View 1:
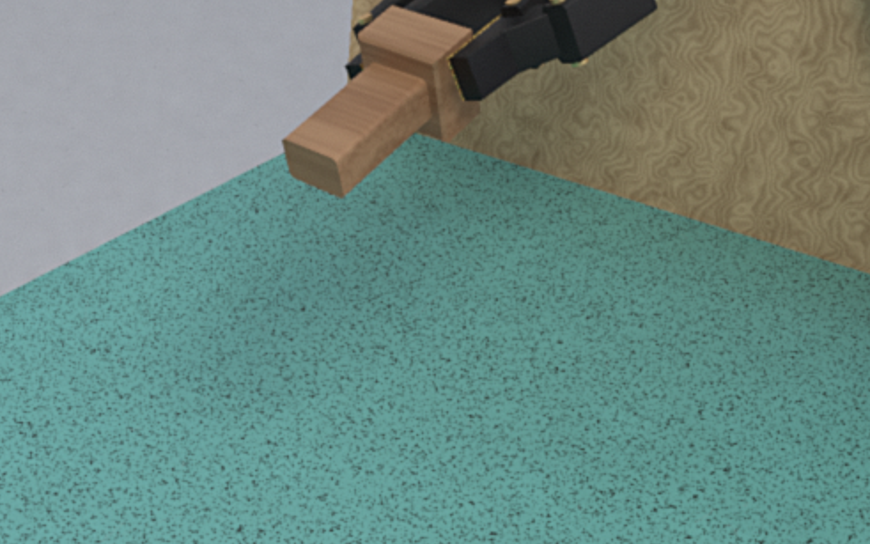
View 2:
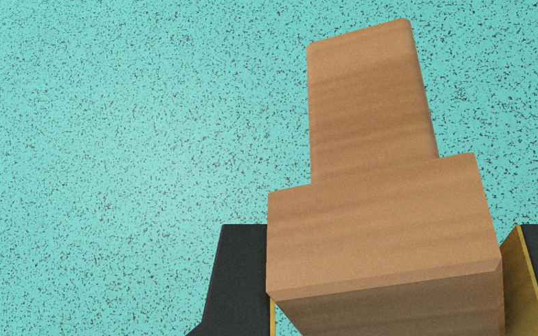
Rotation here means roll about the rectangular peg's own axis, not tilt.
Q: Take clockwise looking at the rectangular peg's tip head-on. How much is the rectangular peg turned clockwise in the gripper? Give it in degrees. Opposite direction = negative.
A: 20
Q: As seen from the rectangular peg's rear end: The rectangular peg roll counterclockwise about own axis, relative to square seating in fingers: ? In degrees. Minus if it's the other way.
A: 20
